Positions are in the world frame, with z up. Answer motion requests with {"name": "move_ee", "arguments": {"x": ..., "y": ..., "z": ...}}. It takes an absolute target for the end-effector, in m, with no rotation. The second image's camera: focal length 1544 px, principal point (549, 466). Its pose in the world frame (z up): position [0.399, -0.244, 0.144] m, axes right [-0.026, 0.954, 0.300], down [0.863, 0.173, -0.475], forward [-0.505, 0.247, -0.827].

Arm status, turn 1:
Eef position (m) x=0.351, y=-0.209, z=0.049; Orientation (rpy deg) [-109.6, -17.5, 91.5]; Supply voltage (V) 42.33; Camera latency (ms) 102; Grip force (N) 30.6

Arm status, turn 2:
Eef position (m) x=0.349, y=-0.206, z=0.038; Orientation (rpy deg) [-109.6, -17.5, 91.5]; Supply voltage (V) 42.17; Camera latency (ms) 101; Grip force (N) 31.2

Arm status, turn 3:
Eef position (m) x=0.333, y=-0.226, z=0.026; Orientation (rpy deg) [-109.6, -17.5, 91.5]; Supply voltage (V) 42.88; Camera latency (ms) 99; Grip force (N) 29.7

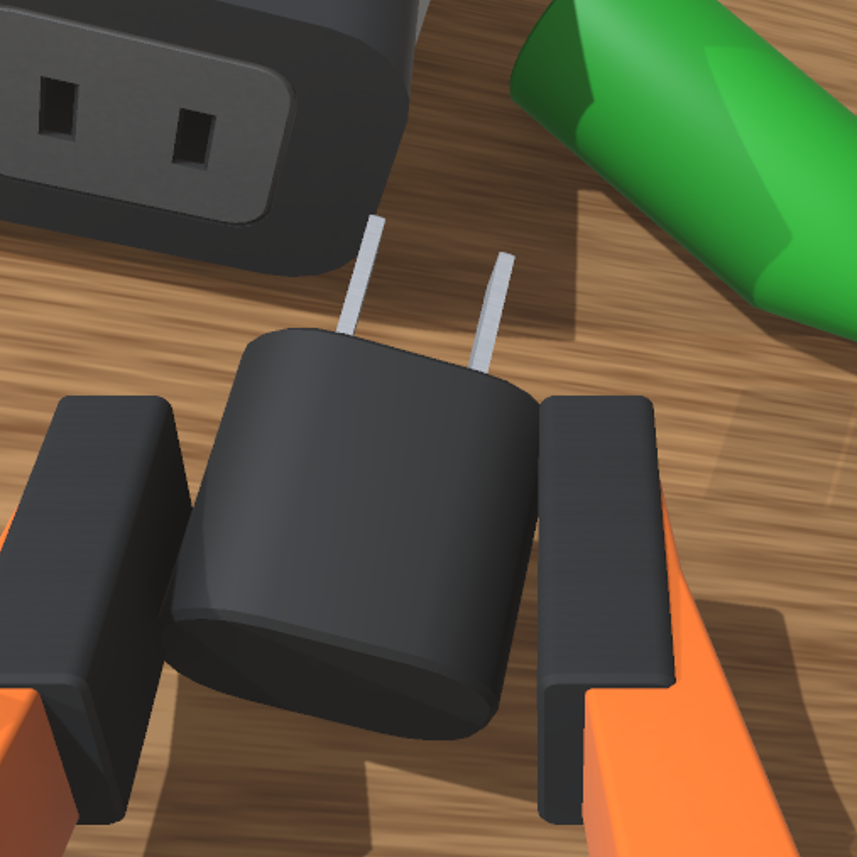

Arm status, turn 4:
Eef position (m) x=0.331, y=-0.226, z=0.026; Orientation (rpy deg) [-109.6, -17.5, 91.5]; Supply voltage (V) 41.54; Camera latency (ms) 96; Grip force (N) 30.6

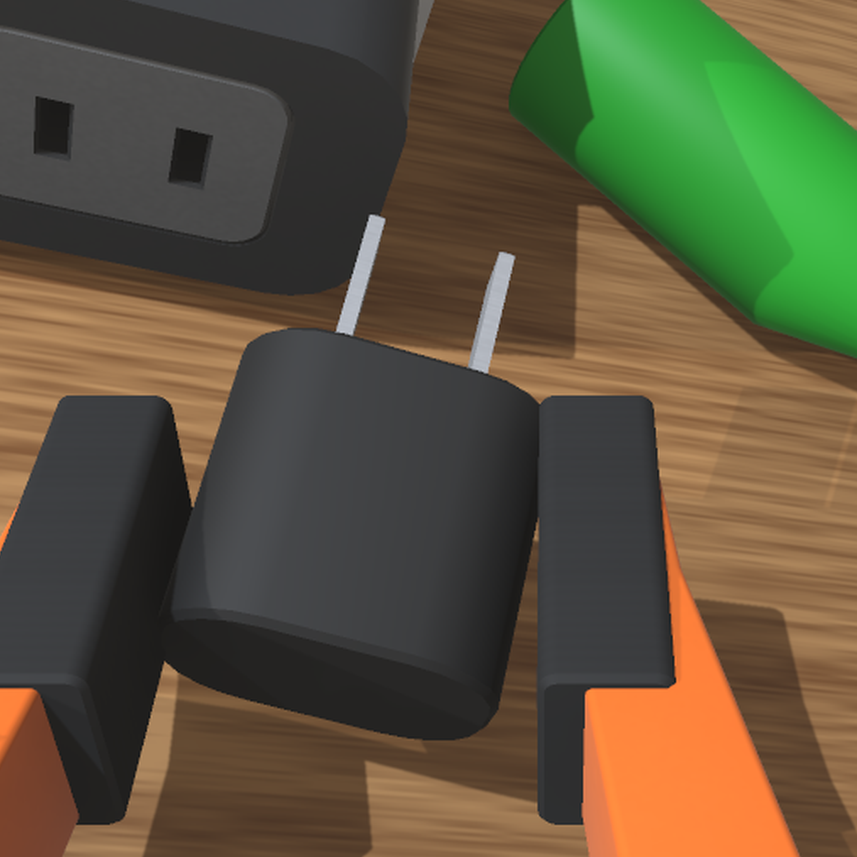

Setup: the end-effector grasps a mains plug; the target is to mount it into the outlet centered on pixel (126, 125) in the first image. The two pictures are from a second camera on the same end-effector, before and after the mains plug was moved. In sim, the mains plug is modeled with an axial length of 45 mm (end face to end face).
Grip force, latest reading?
30.6 N
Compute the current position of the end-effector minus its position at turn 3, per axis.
x=-0.002, y=0.000, z=0.000
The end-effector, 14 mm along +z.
{"name": "move_ee", "arguments": {"x": 0.331, "y": -0.226, "z": 0.040}}
